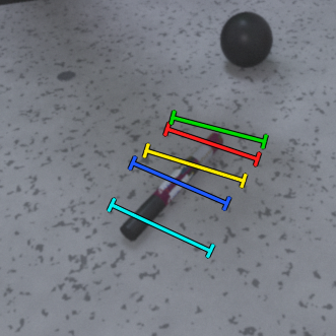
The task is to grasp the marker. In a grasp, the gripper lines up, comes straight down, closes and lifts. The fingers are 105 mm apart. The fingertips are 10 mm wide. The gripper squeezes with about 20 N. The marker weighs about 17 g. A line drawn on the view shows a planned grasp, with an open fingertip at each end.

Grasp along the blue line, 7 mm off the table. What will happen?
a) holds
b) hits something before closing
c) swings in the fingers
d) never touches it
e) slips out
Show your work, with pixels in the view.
Open fingertips: (132, 163) and (226, 203)
Way in: clear.
The fingers overlap it by 9 mm from their tips.
Width at the pads: 15 mm
Once gripped, the pads press on it head-on.
Weight: about 17 g
Center of mass: (177, 181), 0 mm horizontally from the middle of where it's gripped
The pads can hold that.
Answer: a
